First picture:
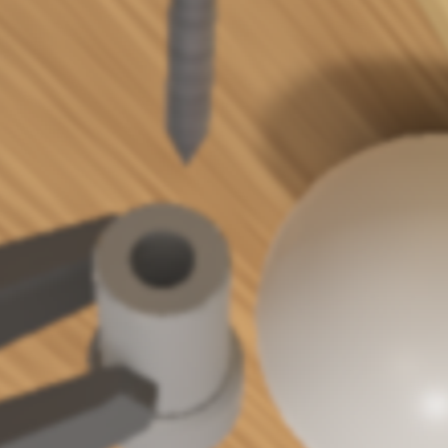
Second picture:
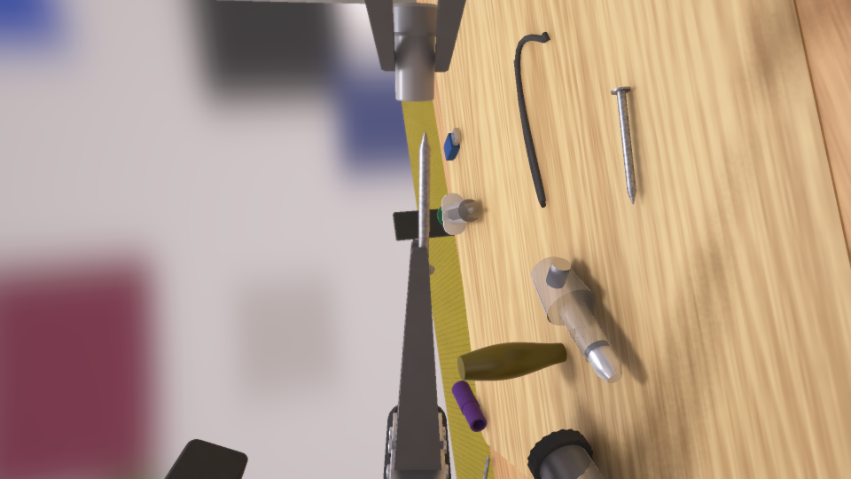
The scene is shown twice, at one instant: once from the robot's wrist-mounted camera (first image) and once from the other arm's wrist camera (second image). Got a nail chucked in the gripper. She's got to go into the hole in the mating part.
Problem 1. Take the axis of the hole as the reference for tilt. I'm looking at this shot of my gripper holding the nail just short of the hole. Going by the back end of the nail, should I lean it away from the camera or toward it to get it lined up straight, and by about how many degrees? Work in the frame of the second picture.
Toward the camera, 1.7°
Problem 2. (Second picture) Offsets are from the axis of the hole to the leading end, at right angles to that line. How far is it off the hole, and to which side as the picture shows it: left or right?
3.4 mm to the right
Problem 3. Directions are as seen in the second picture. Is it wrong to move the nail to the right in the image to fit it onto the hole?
Yes
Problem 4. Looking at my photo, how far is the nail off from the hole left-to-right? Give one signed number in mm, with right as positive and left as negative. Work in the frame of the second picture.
+3.4 mm
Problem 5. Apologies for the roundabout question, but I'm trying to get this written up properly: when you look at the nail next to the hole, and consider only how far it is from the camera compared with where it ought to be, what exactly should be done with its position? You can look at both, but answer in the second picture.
Move it closer to the camera
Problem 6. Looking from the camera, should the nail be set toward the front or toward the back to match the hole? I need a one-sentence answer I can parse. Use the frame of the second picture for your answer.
It should be set toward the front.
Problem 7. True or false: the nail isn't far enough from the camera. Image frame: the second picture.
False
